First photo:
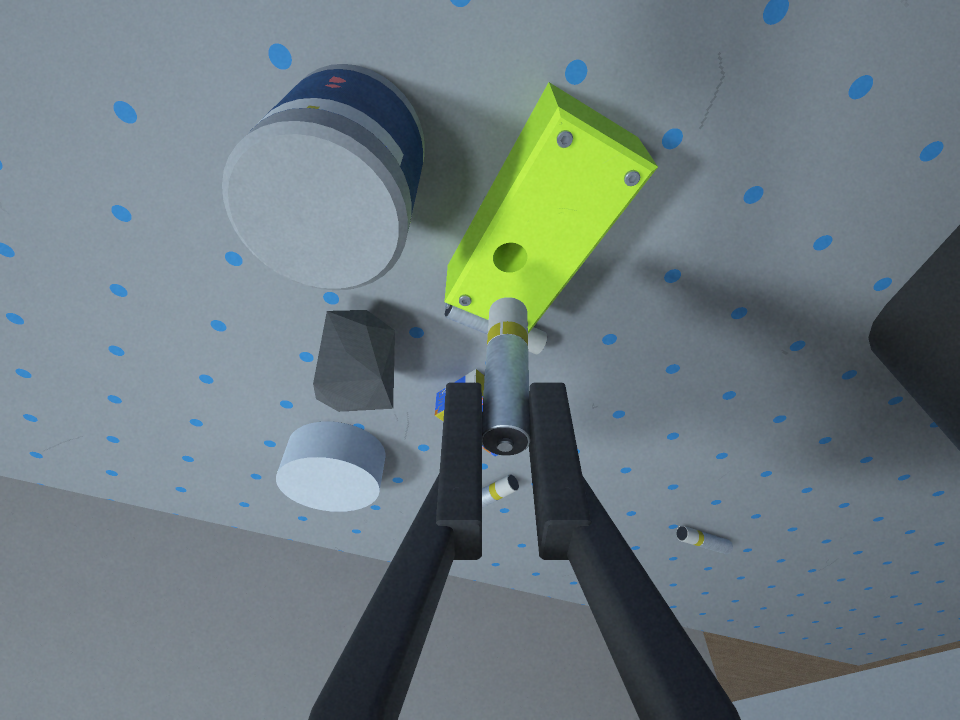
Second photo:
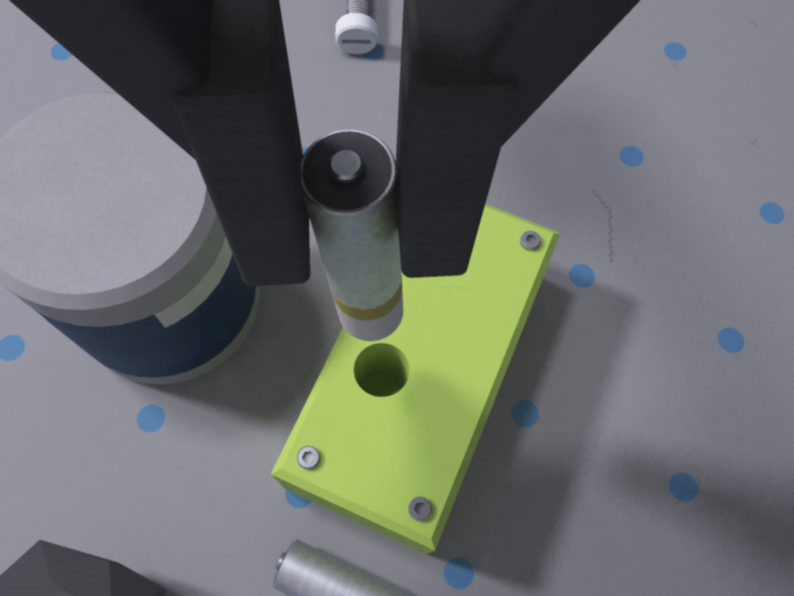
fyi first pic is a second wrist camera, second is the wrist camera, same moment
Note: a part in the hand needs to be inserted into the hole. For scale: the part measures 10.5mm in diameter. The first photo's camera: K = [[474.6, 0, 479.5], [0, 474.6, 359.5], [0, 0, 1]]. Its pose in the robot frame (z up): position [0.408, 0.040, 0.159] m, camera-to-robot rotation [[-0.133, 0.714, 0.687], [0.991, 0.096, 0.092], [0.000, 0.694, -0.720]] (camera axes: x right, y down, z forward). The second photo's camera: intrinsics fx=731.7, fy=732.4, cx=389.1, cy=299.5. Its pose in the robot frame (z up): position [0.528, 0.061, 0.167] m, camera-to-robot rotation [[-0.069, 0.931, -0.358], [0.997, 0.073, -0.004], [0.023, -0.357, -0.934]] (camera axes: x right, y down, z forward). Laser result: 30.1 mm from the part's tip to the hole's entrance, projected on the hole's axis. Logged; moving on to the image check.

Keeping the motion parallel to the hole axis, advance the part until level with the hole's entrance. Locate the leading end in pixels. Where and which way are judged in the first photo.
(504, 253)
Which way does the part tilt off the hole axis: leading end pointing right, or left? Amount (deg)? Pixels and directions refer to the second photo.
Right, 3.3°
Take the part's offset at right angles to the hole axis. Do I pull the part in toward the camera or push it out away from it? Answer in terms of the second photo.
Pull it in toward the camera, 1.4 mm.
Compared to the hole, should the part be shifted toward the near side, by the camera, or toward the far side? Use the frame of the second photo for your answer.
Toward the near side, 1.4 mm.
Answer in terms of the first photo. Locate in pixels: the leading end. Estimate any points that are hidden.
(508, 311)
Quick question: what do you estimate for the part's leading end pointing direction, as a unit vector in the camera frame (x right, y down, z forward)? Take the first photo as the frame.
[0.06, -0.69, 0.72]
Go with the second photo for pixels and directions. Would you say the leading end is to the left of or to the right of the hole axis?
Left
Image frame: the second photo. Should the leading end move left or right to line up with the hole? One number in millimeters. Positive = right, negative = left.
+2.1
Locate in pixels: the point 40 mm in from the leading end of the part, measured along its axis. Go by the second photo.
(350, 188)
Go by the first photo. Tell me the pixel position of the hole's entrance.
(510, 257)
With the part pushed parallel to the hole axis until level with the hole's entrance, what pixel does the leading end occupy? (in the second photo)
(371, 362)
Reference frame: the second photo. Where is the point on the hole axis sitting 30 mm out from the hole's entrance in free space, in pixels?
(383, 319)
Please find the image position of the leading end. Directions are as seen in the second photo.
(371, 311)
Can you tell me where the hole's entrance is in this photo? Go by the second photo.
(381, 369)
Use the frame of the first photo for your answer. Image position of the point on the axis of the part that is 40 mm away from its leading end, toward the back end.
(505, 427)
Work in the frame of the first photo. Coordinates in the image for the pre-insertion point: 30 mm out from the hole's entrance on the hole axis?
(515, 316)
